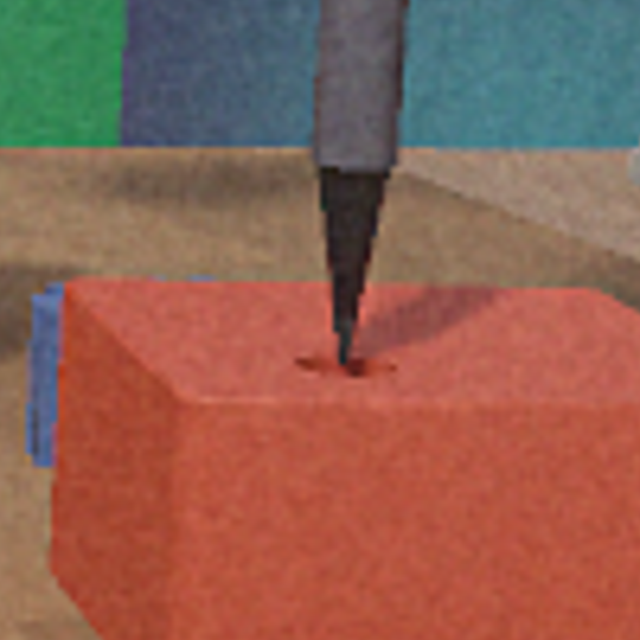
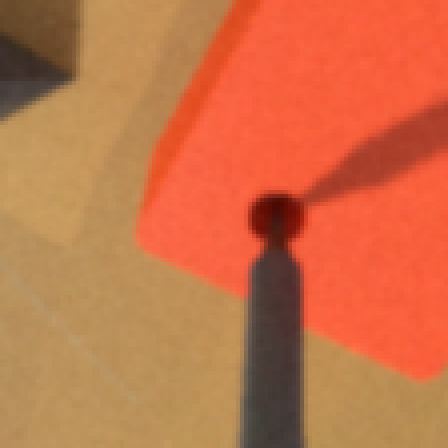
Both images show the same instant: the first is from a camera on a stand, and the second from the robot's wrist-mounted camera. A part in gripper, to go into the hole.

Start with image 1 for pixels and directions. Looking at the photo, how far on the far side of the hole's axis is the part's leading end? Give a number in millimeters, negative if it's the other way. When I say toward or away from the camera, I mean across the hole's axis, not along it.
0.3

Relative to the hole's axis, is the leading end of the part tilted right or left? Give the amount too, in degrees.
0 deg

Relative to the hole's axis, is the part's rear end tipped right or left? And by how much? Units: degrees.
0 deg

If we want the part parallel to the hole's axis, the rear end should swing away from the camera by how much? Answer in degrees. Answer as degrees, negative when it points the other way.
0
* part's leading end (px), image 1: (342, 363)
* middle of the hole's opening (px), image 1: (345, 365)
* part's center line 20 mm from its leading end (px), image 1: (354, 164)
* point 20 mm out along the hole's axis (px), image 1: (358, 166)
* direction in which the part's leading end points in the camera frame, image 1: [-0.07, 0.98, 0.18]
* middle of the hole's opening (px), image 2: (277, 218)
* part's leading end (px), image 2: (277, 216)
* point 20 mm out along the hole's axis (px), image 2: (276, 276)
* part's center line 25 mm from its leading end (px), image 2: (275, 290)
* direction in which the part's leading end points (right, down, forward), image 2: [-0.03, -0.53, 0.85]
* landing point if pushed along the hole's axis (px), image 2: (277, 215)
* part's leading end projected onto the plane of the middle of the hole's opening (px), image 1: (342, 365)
